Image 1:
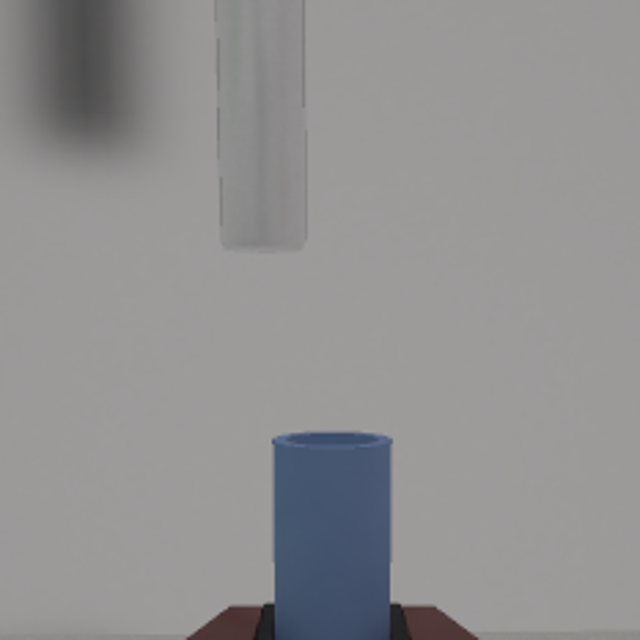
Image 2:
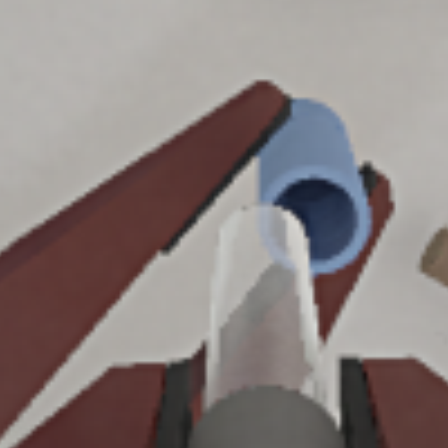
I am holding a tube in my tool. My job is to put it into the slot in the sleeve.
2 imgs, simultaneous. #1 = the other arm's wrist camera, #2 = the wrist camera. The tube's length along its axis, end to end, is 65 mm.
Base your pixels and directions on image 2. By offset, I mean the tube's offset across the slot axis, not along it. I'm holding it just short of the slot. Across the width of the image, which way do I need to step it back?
To the right.

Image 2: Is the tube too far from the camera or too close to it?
Too close to the camera, by 5.1 mm.
